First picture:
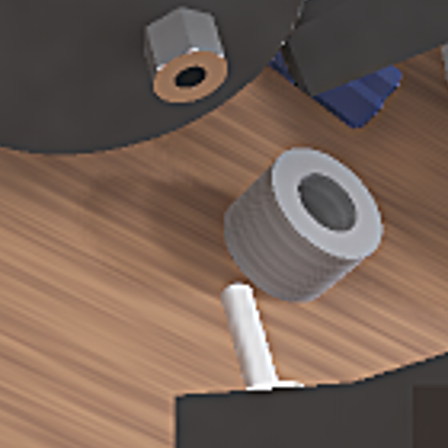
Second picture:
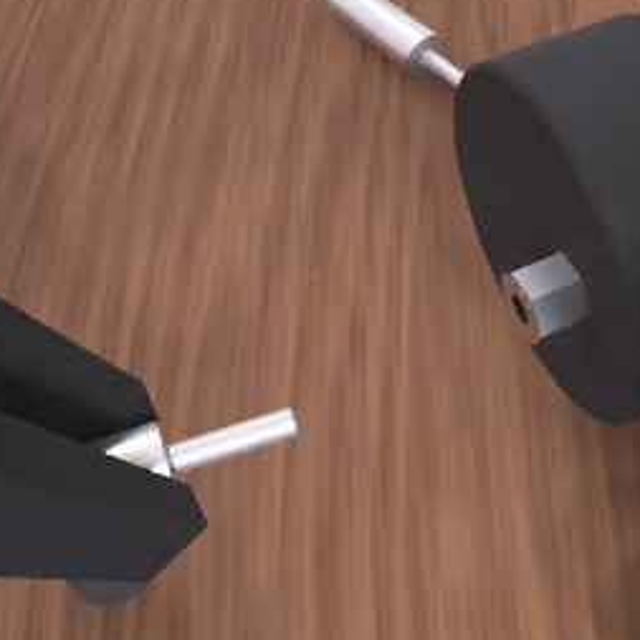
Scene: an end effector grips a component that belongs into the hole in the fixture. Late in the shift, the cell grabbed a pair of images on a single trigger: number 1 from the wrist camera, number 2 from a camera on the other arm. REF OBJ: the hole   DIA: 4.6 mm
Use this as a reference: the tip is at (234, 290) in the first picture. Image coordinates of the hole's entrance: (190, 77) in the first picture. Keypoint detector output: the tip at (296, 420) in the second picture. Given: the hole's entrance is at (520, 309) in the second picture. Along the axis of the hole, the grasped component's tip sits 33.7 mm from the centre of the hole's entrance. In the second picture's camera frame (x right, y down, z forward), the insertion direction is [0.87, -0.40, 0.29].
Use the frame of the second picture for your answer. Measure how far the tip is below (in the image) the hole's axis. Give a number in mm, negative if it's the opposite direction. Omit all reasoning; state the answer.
1.4
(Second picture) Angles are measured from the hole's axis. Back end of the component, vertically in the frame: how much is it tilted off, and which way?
7°, up
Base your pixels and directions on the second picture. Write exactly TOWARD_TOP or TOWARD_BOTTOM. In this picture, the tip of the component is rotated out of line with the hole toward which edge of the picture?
TOWARD_BOTTOM
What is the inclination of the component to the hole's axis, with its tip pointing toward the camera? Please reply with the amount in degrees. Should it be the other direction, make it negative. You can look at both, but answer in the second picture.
-2
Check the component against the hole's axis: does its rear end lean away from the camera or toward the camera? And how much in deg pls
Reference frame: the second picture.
2° toward
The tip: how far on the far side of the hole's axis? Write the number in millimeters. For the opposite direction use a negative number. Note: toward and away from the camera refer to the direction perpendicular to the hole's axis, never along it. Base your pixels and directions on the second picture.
2.5
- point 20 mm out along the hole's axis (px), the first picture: (223, 192)
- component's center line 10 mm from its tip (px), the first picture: (252, 352)
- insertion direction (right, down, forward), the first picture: [-0.14, -0.89, 0.44]
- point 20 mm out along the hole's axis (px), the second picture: (387, 368)
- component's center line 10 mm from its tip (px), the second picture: (225, 442)
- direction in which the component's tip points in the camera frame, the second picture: [0.90, -0.29, 0.32]
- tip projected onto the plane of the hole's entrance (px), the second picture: (519, 320)
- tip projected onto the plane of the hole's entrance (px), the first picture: (178, 90)
